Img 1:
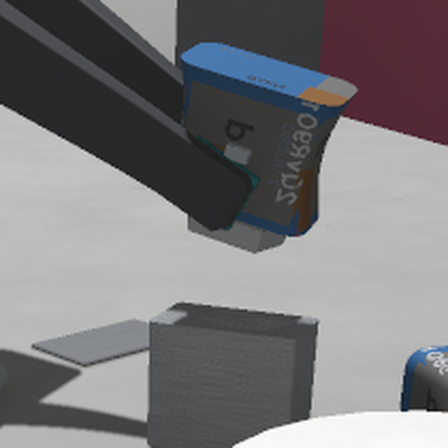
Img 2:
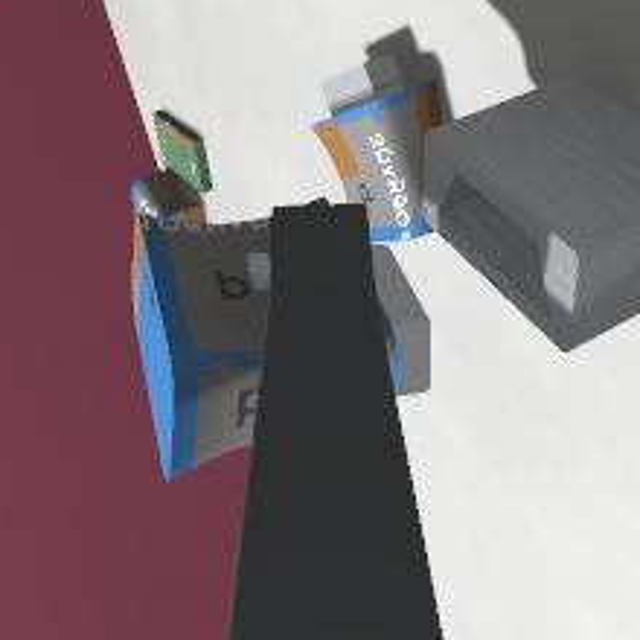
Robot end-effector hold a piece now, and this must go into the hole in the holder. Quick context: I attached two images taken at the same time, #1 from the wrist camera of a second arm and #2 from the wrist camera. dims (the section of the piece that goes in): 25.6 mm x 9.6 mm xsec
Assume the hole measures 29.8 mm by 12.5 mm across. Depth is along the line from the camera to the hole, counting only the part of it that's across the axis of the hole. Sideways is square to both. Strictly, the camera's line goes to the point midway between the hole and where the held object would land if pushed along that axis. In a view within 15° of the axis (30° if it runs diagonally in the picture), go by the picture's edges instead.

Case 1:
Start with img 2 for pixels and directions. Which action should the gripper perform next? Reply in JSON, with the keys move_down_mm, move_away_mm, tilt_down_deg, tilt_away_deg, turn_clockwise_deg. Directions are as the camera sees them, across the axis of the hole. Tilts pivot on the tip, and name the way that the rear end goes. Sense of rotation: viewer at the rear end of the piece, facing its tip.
{"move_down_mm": -4.0, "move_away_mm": 0.6, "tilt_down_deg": 16, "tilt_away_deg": -3, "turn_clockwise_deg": 1}
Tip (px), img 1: (228, 235)
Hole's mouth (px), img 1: (234, 319)
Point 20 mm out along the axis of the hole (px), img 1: (238, 238)
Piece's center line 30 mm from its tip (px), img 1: (258, 113)
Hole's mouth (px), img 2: (492, 235)
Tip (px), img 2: (404, 305)
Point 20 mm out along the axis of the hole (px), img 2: (391, 281)
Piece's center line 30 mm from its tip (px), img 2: (213, 328)
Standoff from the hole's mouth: 19.9 mm
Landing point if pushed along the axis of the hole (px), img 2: (505, 257)
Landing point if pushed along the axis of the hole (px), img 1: (223, 316)
